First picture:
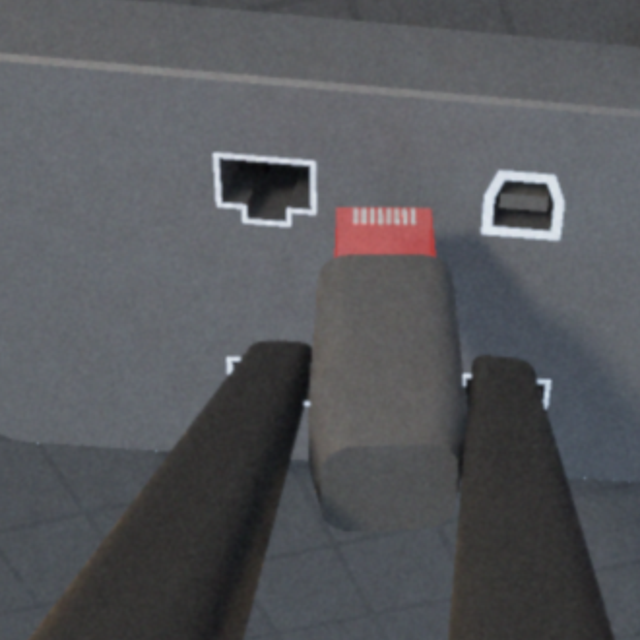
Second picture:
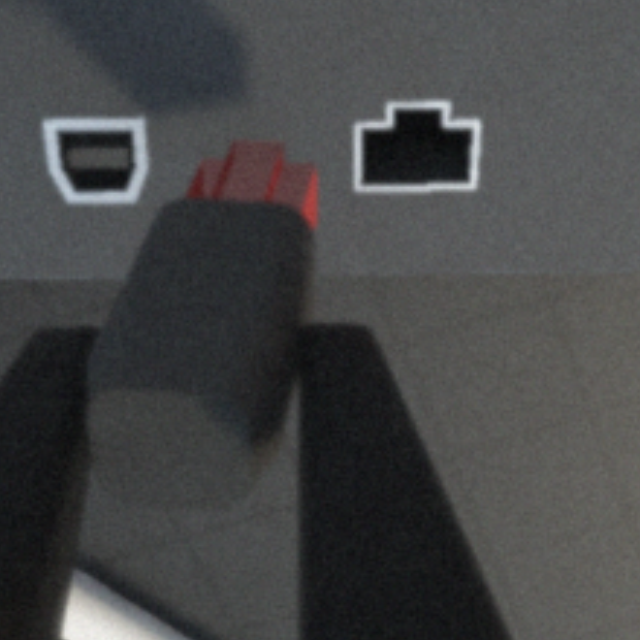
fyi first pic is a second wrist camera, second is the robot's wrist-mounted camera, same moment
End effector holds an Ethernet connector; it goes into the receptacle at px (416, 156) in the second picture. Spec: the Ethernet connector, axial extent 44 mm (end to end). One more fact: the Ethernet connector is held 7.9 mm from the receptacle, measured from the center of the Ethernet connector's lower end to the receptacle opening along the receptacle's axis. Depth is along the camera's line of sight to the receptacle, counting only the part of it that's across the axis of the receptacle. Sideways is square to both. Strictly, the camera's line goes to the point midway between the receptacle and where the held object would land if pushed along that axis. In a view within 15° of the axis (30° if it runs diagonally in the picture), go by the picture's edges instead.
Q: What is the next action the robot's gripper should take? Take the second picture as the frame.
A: Tilt the Ethernet connector's tail end 8° right, pivoting on its tip. Move the Ethernet connector 16.4 mm right and 1.3 mm farther from the camera. Then slide it straight in.
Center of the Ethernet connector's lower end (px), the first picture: (383, 228)
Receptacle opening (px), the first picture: (265, 184)
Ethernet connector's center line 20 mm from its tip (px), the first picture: (386, 326)
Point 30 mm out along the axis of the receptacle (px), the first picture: (205, 319)
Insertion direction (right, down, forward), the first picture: [-0.02, -0.52, 0.86]
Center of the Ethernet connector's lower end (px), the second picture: (260, 189)
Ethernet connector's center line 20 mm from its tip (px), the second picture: (225, 288)
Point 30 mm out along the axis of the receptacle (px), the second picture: (439, 308)
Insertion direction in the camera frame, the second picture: [0.02, -0.56, 0.83]
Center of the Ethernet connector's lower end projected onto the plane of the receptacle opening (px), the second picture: (261, 154)
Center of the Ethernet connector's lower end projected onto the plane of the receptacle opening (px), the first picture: (391, 197)
